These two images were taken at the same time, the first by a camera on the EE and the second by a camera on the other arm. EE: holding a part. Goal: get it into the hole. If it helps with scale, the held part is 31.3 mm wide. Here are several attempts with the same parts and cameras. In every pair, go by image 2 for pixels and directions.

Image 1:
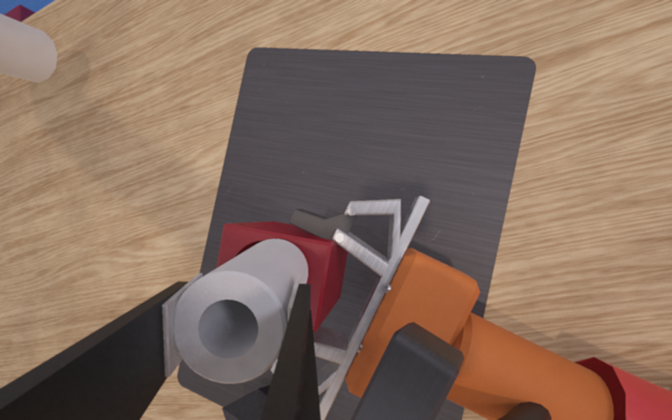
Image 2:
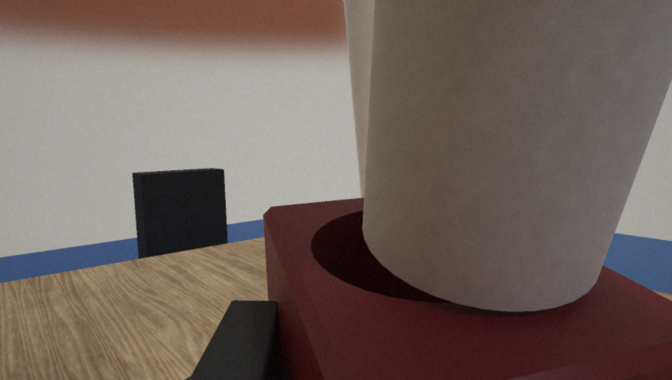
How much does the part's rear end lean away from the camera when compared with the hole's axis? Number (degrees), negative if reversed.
-10
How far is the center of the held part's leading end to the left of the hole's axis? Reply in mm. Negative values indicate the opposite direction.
-7.3
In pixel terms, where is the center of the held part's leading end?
(474, 232)
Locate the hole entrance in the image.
(422, 242)

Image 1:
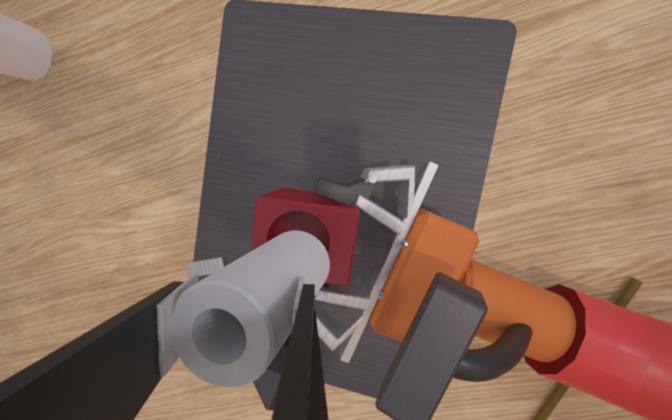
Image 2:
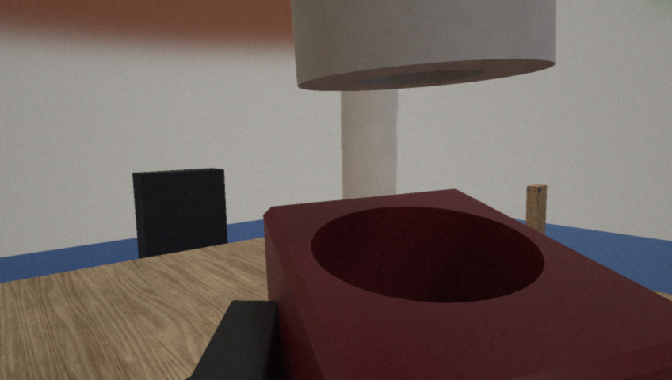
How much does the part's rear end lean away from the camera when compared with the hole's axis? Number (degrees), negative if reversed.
+8
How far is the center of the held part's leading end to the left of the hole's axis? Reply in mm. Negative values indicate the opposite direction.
+1.6
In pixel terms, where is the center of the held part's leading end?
(419, 78)
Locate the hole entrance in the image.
(422, 242)
